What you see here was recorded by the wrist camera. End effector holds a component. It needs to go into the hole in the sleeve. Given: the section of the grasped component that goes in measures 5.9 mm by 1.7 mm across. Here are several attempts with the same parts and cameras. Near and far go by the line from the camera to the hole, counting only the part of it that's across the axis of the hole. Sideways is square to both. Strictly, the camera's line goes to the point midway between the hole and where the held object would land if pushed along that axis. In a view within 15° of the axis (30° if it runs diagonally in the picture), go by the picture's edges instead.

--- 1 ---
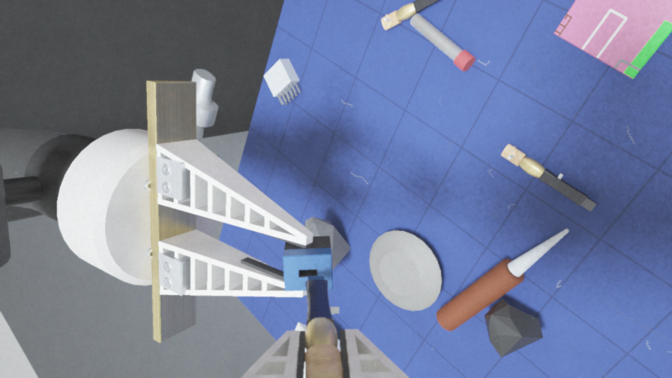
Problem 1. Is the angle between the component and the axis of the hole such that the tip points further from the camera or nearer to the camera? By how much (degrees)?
1 degree nearer

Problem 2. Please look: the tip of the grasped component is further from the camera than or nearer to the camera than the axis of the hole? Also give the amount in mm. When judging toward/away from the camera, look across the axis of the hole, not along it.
0 mm
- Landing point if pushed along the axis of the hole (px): (315, 272)

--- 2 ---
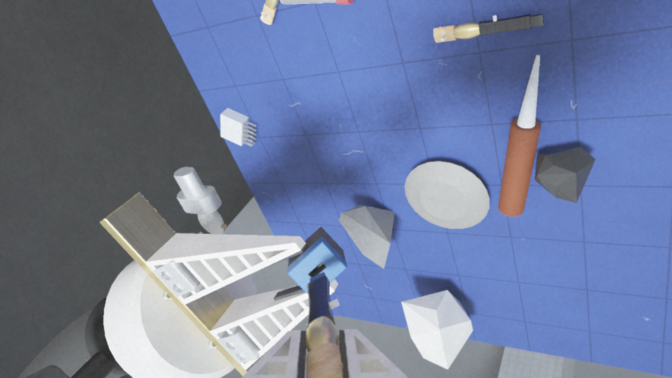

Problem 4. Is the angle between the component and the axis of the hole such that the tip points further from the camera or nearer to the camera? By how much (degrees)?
4 degrees nearer

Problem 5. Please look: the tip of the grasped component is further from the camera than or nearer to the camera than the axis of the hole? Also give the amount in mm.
0 mm
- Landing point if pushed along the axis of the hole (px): (317, 270)

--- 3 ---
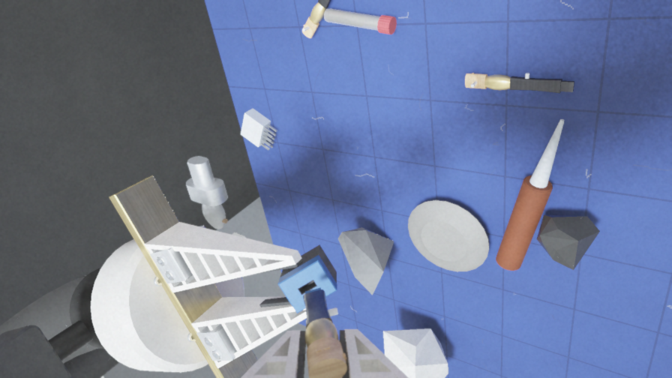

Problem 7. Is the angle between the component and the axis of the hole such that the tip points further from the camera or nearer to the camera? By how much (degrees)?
4 degrees further

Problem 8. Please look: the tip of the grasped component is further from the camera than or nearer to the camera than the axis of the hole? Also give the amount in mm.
2 mm nearer
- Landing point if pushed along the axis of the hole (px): (314, 283)

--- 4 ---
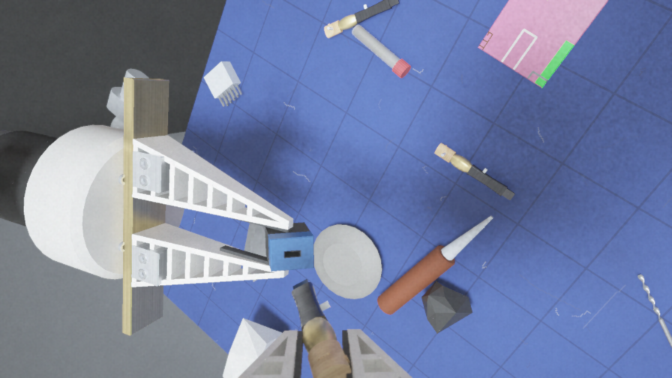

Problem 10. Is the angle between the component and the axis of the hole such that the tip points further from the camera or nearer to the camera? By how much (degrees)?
2 degrees further

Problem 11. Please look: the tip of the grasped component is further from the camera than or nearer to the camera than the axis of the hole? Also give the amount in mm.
2 mm further
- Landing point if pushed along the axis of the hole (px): (290, 260)

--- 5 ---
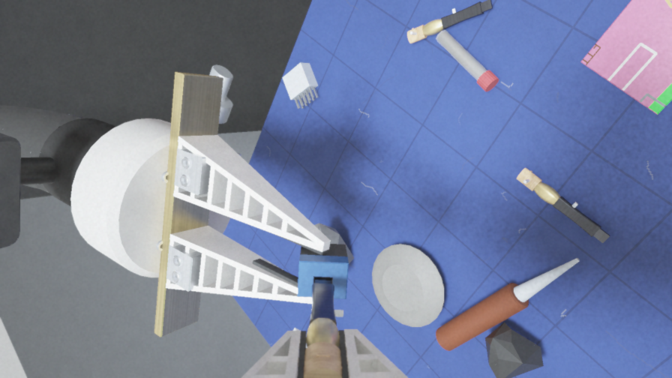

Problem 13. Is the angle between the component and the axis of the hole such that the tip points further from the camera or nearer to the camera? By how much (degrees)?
0 degrees

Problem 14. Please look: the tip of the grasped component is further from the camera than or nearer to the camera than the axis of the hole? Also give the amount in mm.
0 mm
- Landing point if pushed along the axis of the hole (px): (322, 280)

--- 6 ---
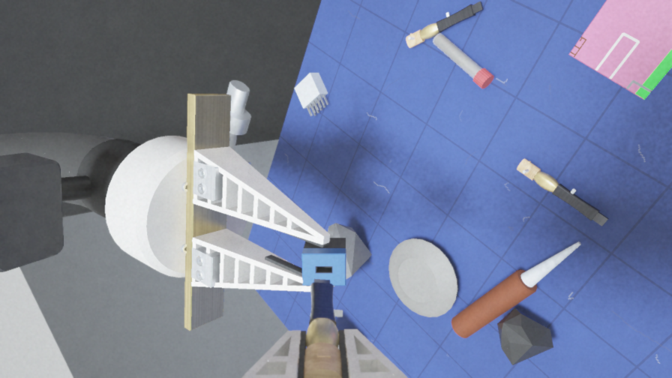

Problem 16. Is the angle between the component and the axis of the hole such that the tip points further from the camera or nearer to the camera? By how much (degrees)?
0 degrees

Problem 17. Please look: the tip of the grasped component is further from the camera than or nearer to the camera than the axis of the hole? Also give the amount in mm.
4 mm nearer
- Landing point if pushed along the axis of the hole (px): (324, 260)

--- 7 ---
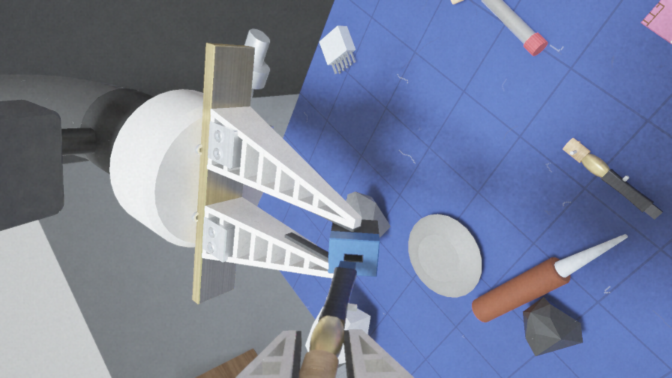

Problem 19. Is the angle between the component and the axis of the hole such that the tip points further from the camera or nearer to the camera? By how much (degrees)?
6 degrees nearer

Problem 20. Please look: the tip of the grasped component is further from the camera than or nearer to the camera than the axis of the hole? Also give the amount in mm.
1 mm further
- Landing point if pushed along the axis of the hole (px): (348, 260)

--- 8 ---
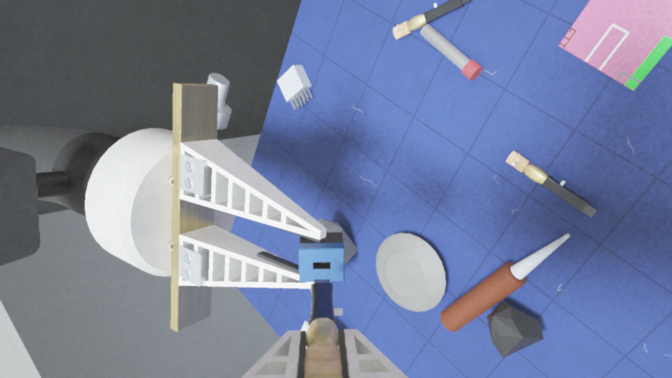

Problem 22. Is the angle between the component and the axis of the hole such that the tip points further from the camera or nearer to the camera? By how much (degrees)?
0 degrees

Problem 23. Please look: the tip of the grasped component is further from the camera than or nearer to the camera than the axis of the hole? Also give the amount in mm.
0 mm
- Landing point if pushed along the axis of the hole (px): (321, 265)
